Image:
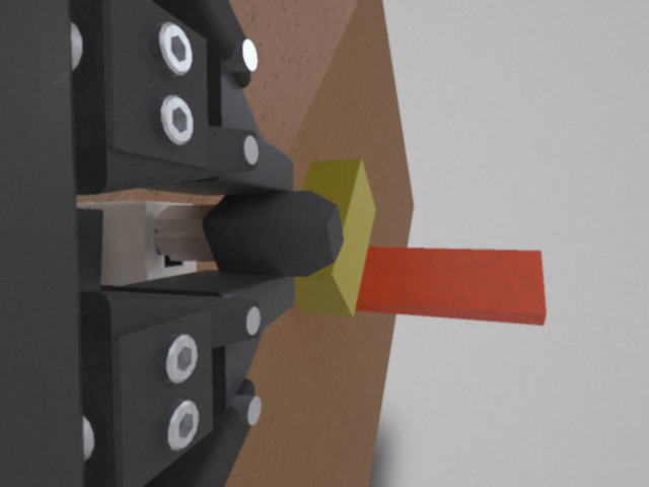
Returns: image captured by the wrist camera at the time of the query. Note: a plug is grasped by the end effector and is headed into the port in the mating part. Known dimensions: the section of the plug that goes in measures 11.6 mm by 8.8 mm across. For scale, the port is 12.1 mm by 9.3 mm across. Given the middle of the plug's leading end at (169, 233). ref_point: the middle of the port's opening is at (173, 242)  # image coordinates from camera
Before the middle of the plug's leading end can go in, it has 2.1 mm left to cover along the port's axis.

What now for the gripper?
Turn the plug 31° clockwise, as seen from its back end. Shift the plug 2 mm down in the image and 4 mm farther from the camera. Then push it straight in.

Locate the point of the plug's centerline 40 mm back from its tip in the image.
(327, 233)

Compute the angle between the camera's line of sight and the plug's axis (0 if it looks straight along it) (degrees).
51°
